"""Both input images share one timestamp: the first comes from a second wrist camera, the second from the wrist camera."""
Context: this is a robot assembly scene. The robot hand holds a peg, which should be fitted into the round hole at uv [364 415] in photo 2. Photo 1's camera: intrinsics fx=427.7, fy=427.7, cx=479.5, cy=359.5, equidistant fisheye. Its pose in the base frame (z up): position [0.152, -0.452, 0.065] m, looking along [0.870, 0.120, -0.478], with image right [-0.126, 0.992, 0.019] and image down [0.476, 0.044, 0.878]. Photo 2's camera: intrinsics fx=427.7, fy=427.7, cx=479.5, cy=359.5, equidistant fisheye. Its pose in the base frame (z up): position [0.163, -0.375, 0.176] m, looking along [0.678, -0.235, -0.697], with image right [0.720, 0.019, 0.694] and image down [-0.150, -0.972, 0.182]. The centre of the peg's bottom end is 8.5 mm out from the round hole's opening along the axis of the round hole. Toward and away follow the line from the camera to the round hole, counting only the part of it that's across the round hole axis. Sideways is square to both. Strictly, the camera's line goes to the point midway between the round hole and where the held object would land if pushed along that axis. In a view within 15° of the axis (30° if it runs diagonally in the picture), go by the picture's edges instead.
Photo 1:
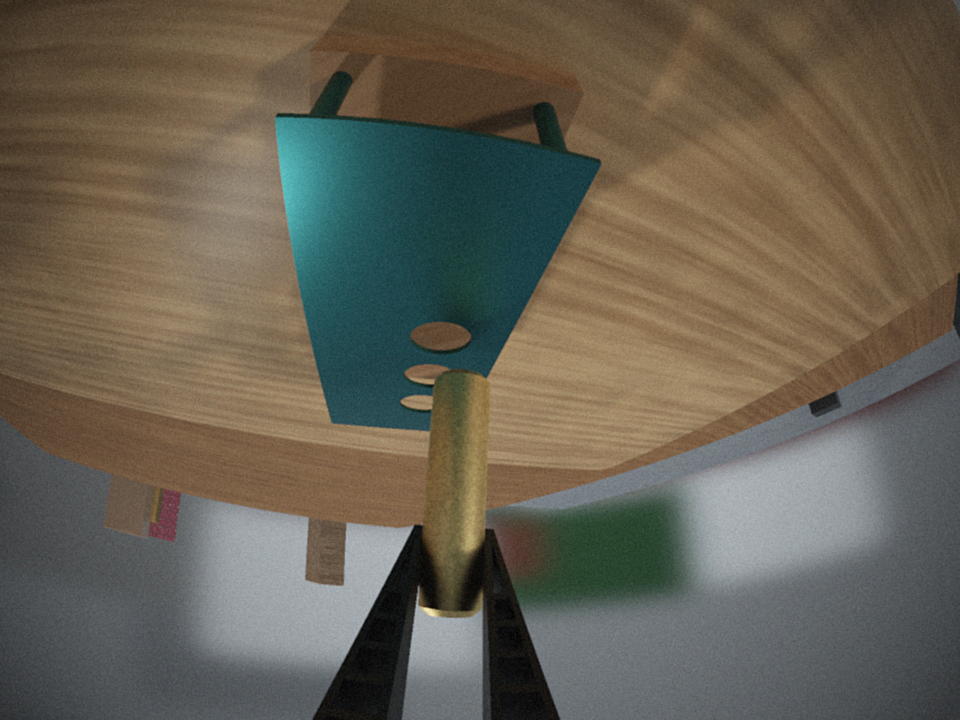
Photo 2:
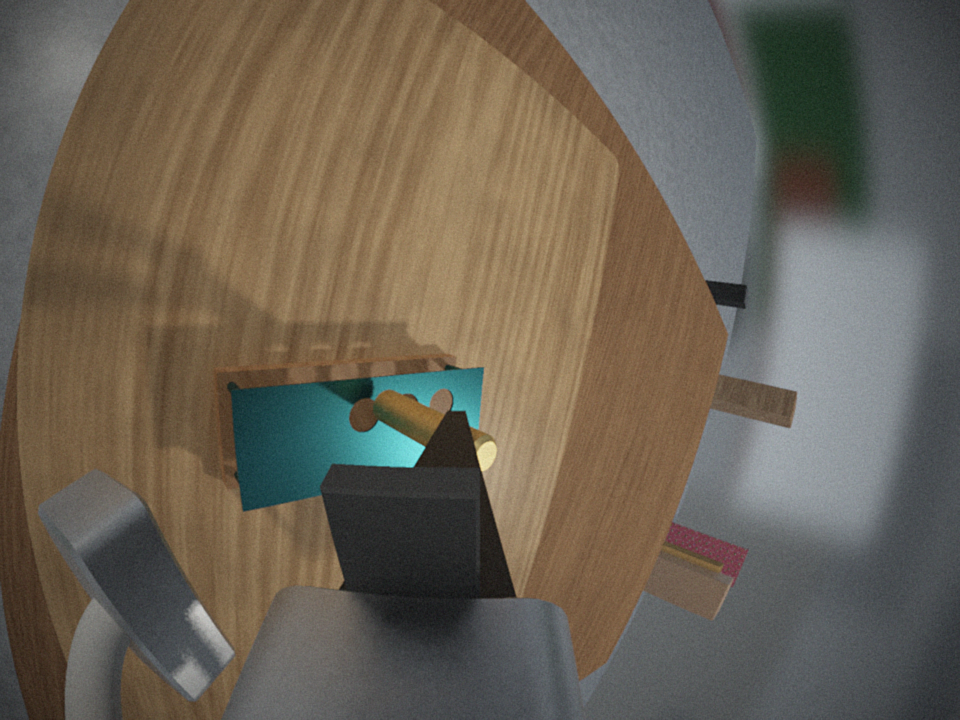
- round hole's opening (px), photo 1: [440, 339]
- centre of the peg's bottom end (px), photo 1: [462, 377]
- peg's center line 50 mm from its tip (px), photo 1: [452, 559]
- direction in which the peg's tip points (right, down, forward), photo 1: [0.04, -0.90, 0.44]
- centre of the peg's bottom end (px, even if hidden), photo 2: [384, 404]
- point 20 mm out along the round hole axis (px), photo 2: [386, 428]
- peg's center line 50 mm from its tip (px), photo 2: [458, 443]
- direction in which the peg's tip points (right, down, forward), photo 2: [-0.73, -0.23, 0.65]
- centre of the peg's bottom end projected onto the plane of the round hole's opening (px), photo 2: [375, 399]
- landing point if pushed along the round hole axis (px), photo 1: [462, 351]
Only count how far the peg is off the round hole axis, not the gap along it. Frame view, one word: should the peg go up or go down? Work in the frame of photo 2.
down
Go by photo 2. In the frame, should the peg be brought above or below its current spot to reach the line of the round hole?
Below
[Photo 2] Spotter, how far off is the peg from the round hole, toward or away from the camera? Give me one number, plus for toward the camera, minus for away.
-1.0 mm
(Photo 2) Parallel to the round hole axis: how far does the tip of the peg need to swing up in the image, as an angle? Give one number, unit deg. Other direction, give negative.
-1
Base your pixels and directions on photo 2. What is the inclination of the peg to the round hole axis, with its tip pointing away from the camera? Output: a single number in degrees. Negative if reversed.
-4
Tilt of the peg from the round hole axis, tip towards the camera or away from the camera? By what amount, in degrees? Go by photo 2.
towards, 4°
